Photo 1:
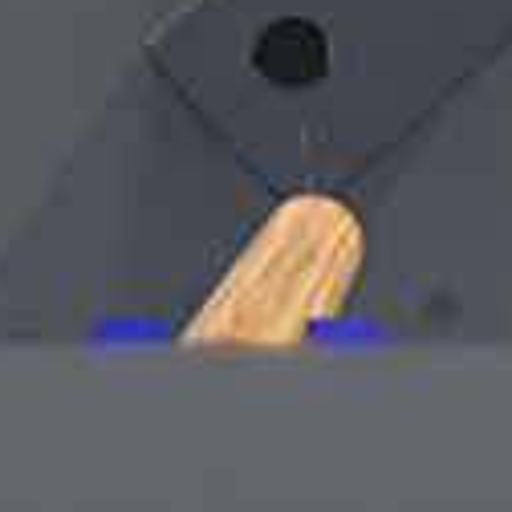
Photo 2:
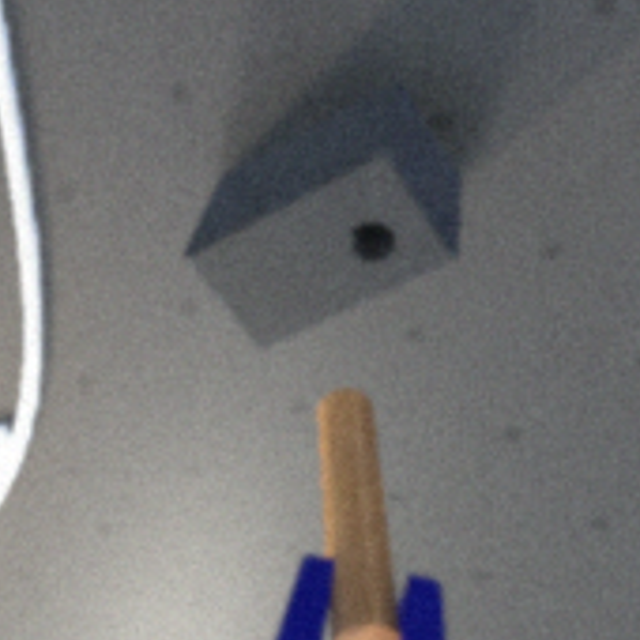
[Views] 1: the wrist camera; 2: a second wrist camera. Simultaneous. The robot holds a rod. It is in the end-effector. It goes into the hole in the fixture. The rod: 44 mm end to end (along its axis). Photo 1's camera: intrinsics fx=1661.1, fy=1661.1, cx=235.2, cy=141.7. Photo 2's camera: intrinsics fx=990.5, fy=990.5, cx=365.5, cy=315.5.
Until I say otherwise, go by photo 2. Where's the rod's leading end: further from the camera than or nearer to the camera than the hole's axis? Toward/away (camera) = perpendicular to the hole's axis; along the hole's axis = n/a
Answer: nearer
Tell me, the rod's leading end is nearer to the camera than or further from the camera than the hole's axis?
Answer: nearer
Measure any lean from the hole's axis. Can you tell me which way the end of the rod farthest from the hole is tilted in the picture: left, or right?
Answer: Right
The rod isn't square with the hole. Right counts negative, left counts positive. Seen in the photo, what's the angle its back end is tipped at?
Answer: -10°
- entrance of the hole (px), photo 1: (292, 56)
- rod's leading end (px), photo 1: (312, 244)
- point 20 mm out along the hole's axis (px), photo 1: (298, 75)
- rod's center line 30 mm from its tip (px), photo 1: (256, 339)
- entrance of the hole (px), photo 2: (372, 242)
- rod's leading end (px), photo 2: (345, 409)
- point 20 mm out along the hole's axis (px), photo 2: (363, 293)
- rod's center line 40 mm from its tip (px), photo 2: (364, 622)
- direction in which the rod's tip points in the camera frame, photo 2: [-0.08, -0.60, 0.80]
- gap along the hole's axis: 66.4 mm
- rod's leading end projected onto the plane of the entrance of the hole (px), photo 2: (382, 205)
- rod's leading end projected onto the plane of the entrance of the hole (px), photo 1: (288, 130)
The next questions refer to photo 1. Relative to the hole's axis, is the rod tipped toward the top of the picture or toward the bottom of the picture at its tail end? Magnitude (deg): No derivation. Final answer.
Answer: 0°
